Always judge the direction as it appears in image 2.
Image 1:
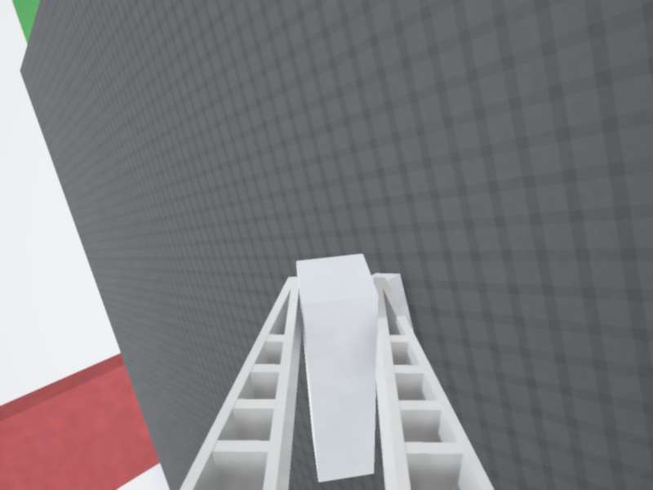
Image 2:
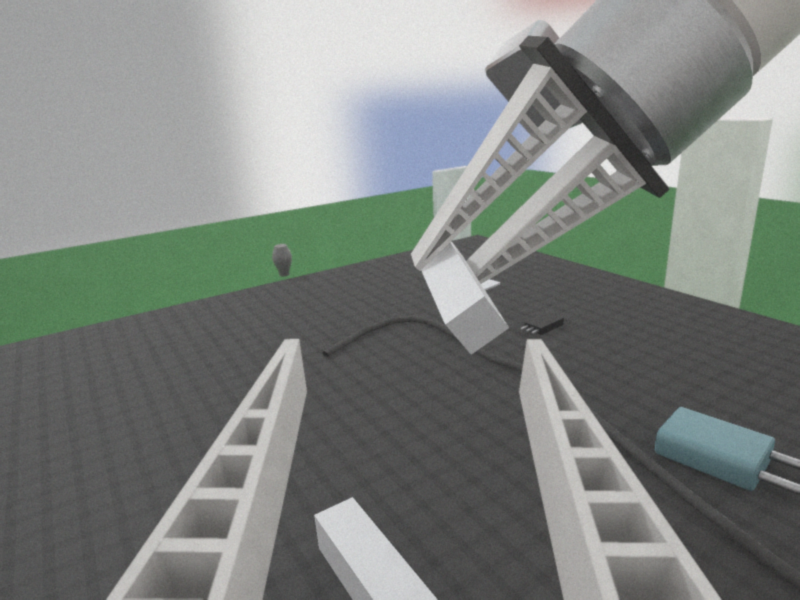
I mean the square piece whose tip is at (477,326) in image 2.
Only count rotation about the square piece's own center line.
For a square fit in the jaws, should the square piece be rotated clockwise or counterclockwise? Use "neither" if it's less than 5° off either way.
Counterclockwise

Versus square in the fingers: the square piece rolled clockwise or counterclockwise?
Clockwise
